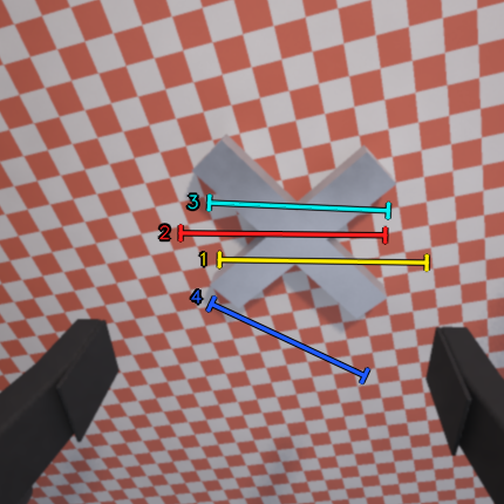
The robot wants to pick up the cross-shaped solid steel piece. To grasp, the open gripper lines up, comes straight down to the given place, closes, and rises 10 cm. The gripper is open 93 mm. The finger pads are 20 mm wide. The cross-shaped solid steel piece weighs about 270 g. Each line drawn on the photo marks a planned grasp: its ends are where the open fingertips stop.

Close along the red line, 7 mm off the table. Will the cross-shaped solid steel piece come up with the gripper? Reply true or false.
true
